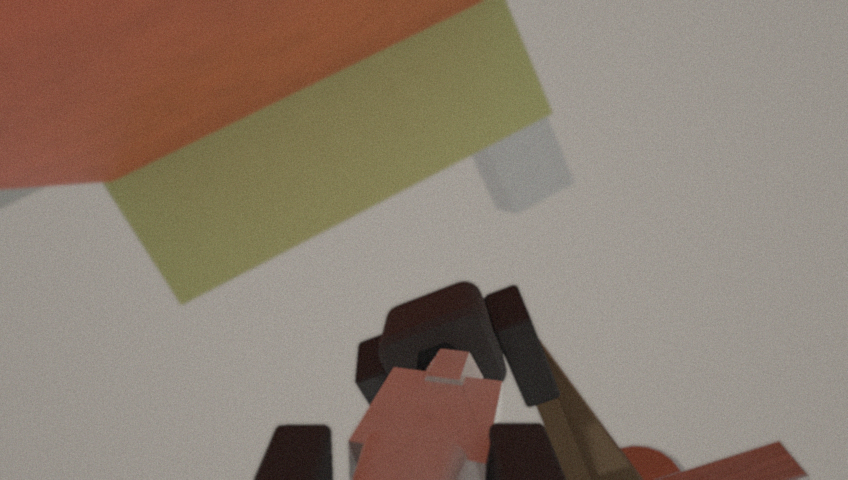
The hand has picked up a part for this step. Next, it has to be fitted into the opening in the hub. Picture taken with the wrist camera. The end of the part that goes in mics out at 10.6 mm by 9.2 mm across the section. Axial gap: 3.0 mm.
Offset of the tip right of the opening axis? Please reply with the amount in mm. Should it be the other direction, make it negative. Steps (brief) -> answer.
Tip at (454, 372), opening at (441, 368)
Gap along the axis ≈ 3.0 mm
Pushed straight in, it lands at (454, 364)
Its miss has a component of 12.6 px right
Scale that way ≈ 5.32 px/mm
Offset = 12.6 / 5.32 = 2.4 mm
=> 2.4
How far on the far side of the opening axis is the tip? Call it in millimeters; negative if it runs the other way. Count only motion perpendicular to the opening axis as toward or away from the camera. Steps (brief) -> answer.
Tip at (454, 372), opening at (441, 368)
Gap along the axis ≈ 3.0 mm
Pushed straight in, it lands at (454, 364)
Its miss has a component of 3.7 px towards the camera
Scale that way ≈ 4.8 px/mm
Offset = 3.7 / 4.8 = 0.8 mm
=> -0.8
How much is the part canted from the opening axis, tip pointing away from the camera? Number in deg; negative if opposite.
1
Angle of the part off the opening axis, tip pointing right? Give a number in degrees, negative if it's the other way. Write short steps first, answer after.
Tip at (454, 372)
20 mm back along its center line: (429, 437)
If it were straight, that would be at (458, 440)
The difference has a component of 29.4 px left
At about 6.84 px/mm, that's 29.4 / 6.84 = 4.3 mm
Its rear end leans asin(4.3 / 20) = 12° that way, so its tip points right
=> 12
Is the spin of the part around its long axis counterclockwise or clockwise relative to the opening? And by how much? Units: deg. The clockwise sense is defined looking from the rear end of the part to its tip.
Clockwise, 23°
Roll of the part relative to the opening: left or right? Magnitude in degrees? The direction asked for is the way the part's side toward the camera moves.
Right, 23°
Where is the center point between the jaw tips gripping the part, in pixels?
(410, 464)
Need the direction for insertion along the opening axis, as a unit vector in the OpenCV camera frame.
[0.02, -0.27, 0.96]
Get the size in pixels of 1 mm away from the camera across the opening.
4.8
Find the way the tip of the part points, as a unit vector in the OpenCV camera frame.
[0.24, -0.26, 0.94]
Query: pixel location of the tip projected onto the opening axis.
(441, 376)
